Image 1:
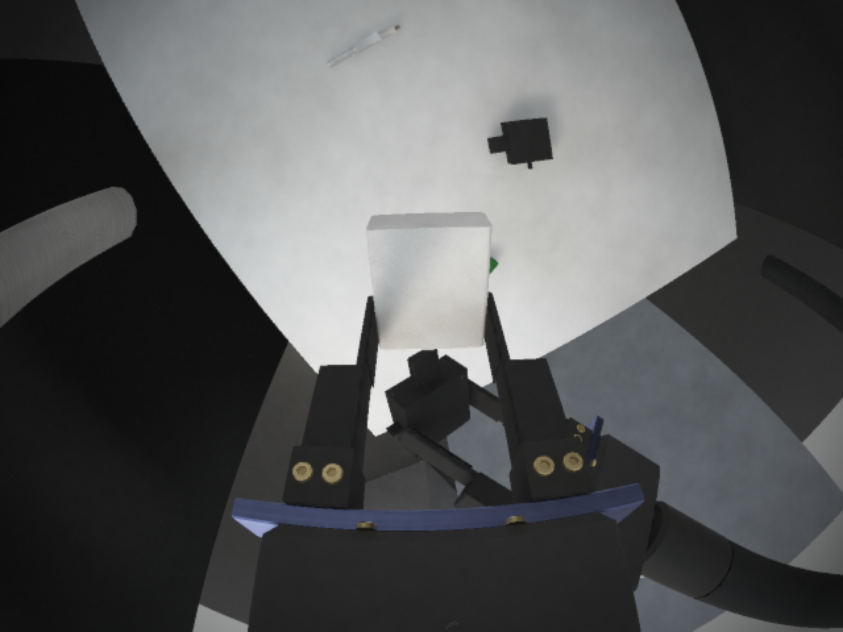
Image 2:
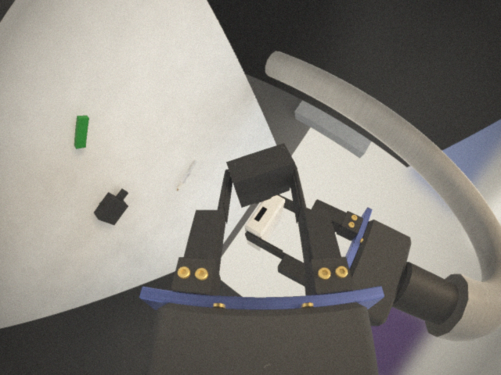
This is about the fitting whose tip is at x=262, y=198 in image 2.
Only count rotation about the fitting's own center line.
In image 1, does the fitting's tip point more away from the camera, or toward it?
Toward
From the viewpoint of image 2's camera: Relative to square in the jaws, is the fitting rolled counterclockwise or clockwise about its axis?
Counterclockwise
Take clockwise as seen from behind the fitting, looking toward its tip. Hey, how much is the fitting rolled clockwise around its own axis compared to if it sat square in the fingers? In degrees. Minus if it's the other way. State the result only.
-20
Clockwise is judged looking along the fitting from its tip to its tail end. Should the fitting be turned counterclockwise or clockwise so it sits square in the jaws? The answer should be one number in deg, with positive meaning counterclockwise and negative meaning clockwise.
20
